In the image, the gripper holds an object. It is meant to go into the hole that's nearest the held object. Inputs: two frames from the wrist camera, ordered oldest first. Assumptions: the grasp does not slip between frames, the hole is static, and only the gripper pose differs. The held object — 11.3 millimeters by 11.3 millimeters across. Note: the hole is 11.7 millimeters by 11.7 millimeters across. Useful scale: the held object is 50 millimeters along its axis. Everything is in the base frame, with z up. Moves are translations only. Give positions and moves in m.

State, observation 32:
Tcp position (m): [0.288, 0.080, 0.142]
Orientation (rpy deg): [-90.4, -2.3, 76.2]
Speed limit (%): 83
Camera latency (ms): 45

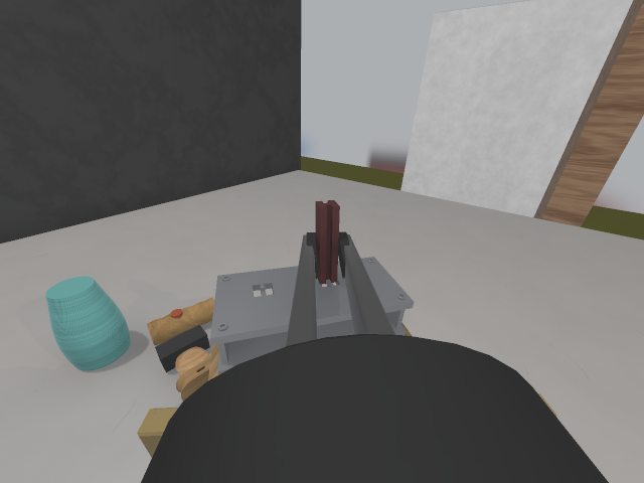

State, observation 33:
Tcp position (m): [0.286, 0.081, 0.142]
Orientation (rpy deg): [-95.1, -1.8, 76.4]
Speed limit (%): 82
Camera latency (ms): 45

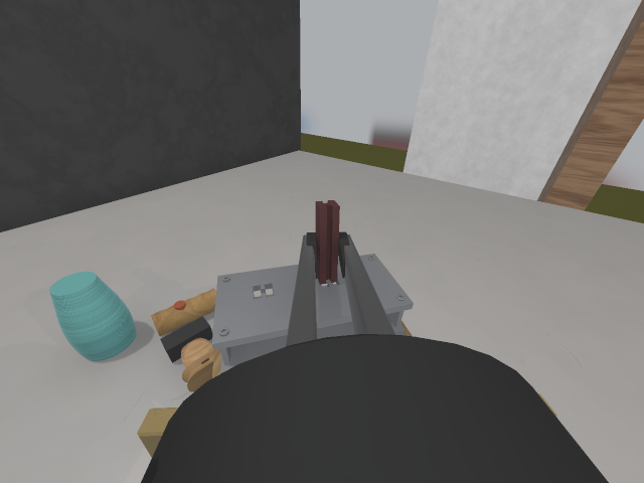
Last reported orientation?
[-95.1, -1.8, 76.4]

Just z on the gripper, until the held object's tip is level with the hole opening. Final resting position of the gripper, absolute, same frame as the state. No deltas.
[0.286, 0.081, 0.140]

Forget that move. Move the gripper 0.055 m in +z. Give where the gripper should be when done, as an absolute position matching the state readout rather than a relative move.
[0.286, 0.081, 0.197]

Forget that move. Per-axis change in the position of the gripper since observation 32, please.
[-0.002, 0.001, 0.000]

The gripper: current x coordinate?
0.286 m
